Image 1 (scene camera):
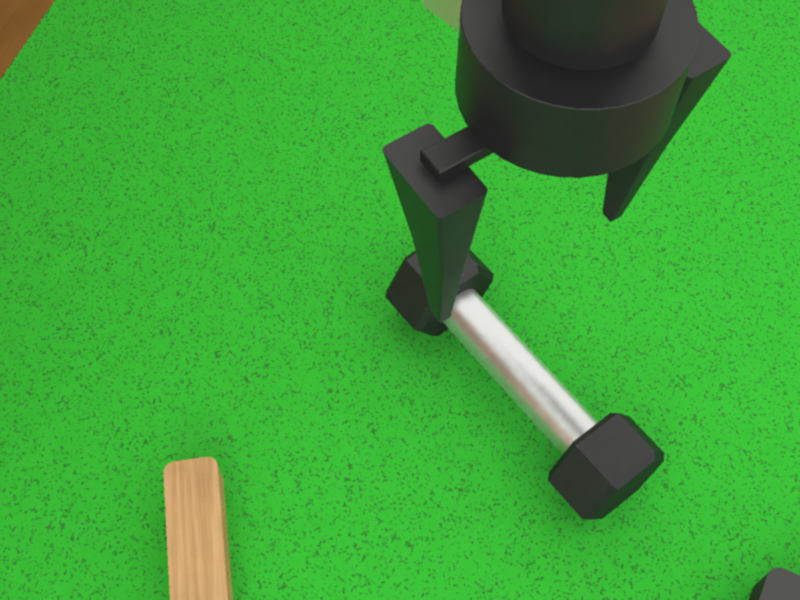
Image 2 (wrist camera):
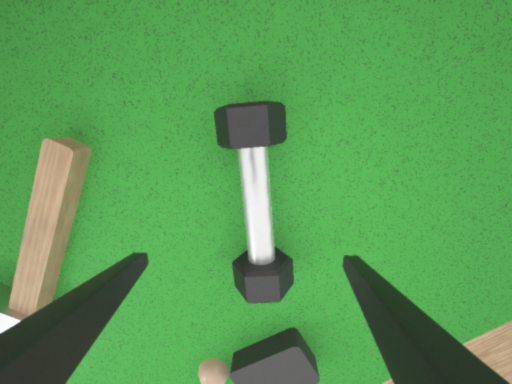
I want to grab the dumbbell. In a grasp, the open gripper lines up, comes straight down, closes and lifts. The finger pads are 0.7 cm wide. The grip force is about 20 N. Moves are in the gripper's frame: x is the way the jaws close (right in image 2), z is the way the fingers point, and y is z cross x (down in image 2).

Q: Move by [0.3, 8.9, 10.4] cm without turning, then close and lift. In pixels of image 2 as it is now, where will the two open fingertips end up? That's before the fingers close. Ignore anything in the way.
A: [212, 284] and [305, 286]

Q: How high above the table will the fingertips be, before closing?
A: 1.9 cm

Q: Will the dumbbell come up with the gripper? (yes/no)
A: no
